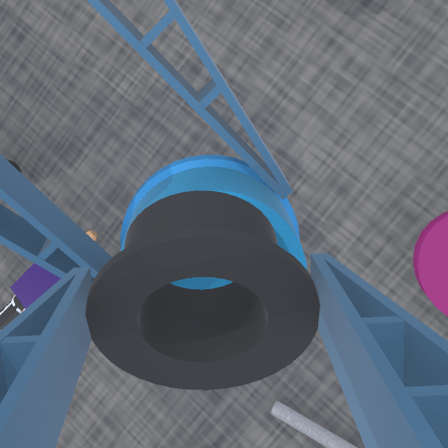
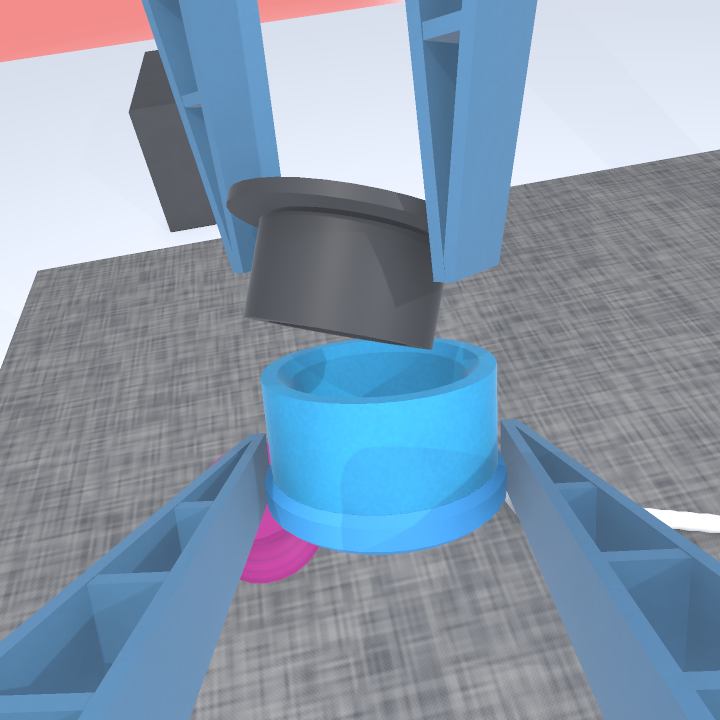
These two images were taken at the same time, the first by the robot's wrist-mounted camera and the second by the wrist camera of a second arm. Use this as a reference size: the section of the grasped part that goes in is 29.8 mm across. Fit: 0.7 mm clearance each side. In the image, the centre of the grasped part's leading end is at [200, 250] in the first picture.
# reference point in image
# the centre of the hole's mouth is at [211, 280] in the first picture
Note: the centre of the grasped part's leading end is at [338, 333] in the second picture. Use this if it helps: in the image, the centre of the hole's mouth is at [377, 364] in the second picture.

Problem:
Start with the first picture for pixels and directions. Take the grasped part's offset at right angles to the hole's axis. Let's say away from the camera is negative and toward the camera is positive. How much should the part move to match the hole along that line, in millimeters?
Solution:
-11 mm
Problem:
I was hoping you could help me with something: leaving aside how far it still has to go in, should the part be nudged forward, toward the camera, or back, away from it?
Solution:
back
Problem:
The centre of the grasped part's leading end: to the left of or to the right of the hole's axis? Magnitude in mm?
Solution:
2 mm left
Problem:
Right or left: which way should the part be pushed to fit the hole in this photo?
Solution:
It should be pushed to the right.
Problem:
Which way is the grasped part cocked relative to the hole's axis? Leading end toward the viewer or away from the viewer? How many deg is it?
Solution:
20 degrees toward
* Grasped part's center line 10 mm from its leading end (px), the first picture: [201, 288]
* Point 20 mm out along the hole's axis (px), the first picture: [214, 329]
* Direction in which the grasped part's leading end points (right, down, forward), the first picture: [0.00, -0.62, 0.78]
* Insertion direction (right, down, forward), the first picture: [0.02, -0.31, 0.95]
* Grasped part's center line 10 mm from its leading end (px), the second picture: [349, 270]
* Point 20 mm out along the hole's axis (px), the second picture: [369, 248]
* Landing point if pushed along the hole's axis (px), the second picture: [342, 382]
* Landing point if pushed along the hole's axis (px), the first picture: [200, 234]
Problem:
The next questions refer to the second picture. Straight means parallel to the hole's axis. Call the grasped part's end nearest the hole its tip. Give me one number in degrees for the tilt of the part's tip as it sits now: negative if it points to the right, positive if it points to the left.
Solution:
+14°
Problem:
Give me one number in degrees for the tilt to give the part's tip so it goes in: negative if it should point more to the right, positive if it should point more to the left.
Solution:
-14°
